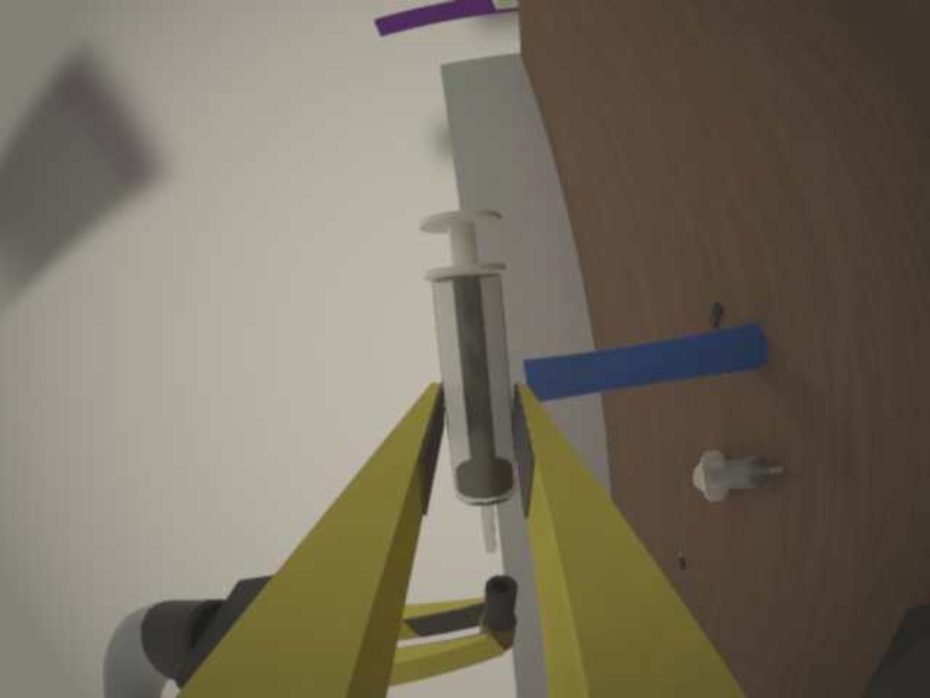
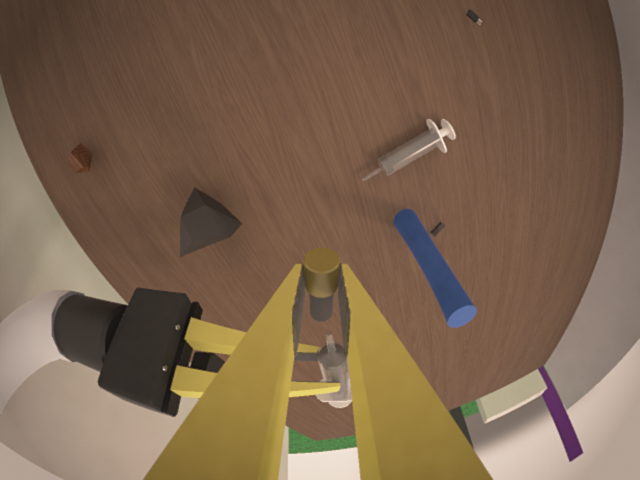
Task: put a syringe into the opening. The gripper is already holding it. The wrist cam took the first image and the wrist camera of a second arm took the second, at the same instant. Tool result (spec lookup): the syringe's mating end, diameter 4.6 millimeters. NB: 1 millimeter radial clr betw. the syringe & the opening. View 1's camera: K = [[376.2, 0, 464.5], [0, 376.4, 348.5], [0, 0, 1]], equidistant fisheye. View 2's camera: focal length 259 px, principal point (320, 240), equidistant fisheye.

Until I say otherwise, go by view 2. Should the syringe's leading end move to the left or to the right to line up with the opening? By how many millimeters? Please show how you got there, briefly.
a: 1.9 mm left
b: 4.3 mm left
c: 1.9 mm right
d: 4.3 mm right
Leading end at (328, 332), opening at (321, 312)
Gap along the axis ≈ 15.0 mm
Pushed straight in, it lands at (329, 318)
Its miss has a component of 8.5 px to the right
Scale that way ≈ 1.98 px/mm
Offset = 8.5 / 1.98 = 4.3 mm
Final answer: b
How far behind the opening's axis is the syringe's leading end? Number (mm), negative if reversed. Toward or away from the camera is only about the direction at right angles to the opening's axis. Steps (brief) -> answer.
View 2: leading end at (328, 332), opening at (321, 312)
View 1: leading end at (490, 550), opening at (501, 586)
Let g be the gap along the axis, d the offset away from view 2's camera, and s the offset to the right in view 2
s ≈ 4.3 mm
In view 2 it looks 11.6 mm out along the axis: 0.54 g - 0.84 d + 0.03 s = 11.6
In view 1 it looks 12.6 mm out along the axis: 0.64 g + 0.09 d + 0.76 s = 12.6
Solving: g = 15.1 mm, d = -3.9 mm
Final answer: -3.9
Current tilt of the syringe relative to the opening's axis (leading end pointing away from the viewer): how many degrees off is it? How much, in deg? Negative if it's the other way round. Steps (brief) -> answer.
Leading end at (328, 332)
50 mm back along its center line: (335, 370)
If it were straight, that would be at (326, 364)
The difference has a component of 5.6 px toward the viewer
At about 1.28 px/mm, that's 5.6 / 1.28 = 4.4 mm
Its tail end leans asin(4.4 / 50) = 5° that way, so its leading end points away from the viewer
Final answer: 5
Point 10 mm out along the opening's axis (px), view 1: (502, 568)
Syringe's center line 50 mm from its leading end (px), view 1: (478, 412)
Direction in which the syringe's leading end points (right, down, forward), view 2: [-0.12, -0.80, -0.58]
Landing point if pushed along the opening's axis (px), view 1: (489, 577)
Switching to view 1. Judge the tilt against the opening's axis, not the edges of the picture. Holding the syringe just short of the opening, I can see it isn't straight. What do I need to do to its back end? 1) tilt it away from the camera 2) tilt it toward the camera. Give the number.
2
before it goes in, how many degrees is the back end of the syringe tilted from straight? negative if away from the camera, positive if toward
-7°
